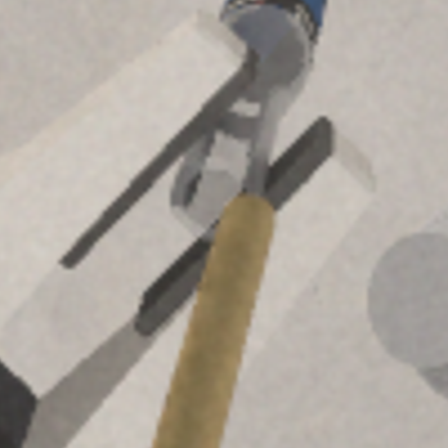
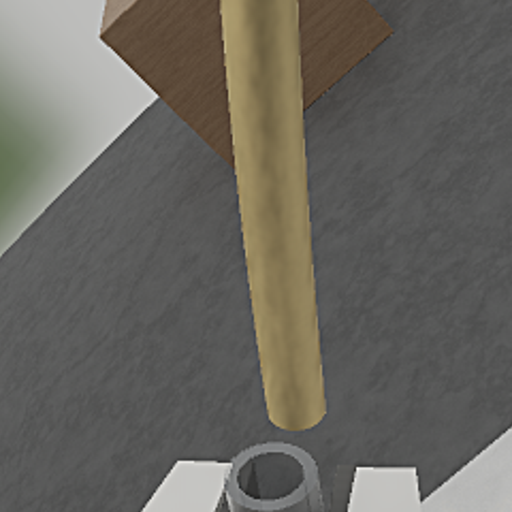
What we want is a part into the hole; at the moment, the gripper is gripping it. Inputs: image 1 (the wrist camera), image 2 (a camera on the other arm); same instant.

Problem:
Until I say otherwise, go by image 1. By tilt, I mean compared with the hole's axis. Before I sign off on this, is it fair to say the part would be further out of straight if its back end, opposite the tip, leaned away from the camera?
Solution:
Yes
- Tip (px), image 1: (248, 219)
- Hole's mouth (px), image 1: (214, 199)
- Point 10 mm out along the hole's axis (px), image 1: (204, 233)
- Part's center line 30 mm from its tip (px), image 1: (209, 362)
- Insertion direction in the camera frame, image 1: [-0.03, -0.53, 0.85]
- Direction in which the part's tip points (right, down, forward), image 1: [0.00, -0.60, 0.80]
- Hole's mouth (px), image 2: (270, 475)
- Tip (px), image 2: (296, 409)
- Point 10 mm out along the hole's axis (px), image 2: (256, 396)
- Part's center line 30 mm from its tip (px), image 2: (267, 129)
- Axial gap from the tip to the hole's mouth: 0.61 cm
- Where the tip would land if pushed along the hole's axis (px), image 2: (303, 455)
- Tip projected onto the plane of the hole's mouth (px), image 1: (254, 198)
